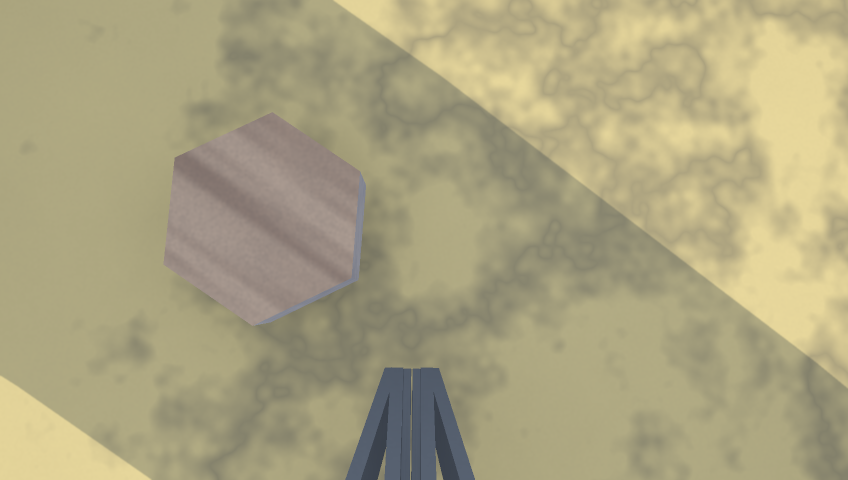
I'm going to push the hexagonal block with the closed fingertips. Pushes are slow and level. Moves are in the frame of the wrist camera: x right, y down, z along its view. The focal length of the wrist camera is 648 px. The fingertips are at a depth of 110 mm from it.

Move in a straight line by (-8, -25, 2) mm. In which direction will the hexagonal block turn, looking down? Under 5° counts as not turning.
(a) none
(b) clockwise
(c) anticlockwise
c

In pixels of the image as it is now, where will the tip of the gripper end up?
(366, 237)

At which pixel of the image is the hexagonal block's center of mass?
(271, 222)

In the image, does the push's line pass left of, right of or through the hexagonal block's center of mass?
Right of it

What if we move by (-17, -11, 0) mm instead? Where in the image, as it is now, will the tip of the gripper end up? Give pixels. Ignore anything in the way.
(314, 319)
